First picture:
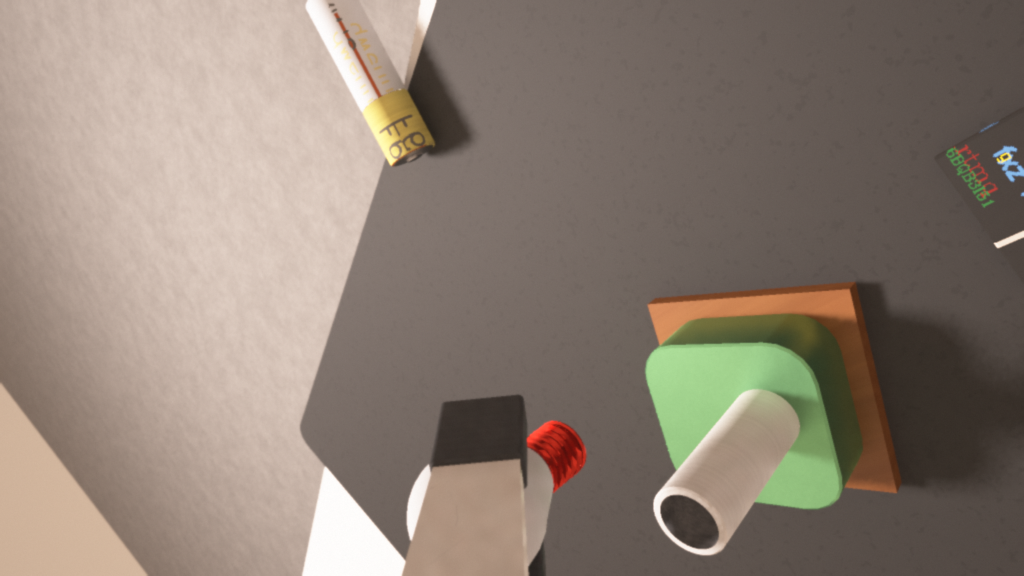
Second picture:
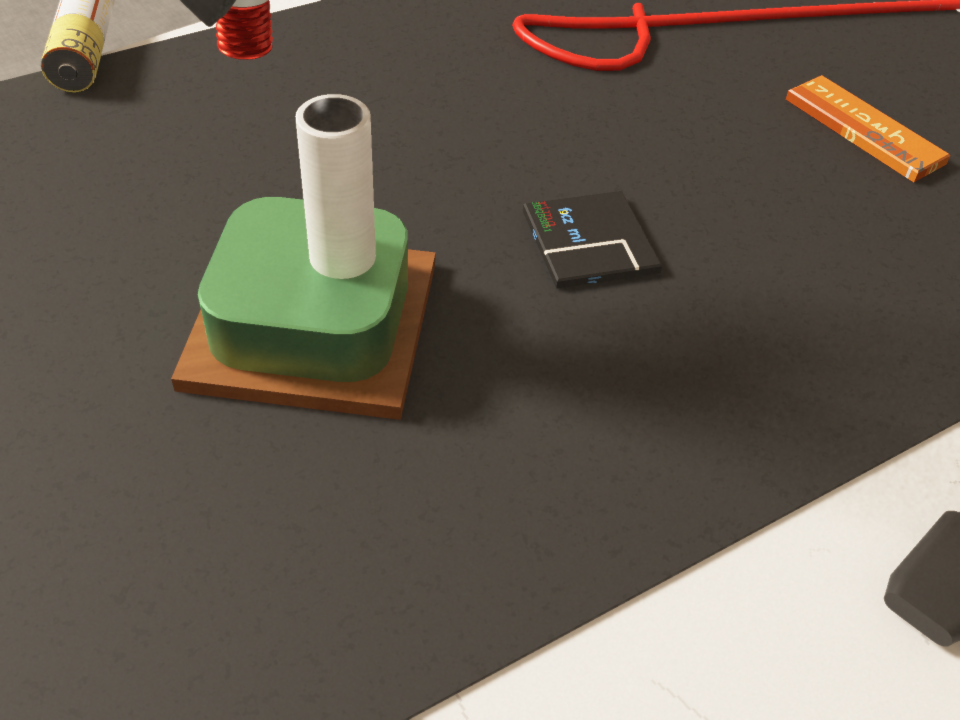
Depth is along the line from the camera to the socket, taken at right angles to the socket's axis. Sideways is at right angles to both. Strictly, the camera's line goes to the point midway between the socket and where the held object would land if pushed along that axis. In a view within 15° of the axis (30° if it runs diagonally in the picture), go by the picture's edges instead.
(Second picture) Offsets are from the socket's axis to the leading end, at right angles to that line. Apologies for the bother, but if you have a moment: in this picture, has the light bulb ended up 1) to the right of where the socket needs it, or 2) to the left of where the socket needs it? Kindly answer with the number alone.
2
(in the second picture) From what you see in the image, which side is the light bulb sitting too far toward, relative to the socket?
The left
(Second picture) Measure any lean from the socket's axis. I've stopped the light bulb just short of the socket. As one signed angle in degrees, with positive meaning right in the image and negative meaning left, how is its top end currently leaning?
3°
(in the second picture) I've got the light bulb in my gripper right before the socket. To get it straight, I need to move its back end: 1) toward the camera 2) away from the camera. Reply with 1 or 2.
1
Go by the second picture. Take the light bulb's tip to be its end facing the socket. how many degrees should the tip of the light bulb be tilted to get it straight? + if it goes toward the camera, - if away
-4°
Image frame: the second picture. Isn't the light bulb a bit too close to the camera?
No
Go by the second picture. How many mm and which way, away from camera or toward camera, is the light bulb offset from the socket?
26 mm away from the camera.
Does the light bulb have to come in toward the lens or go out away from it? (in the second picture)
in
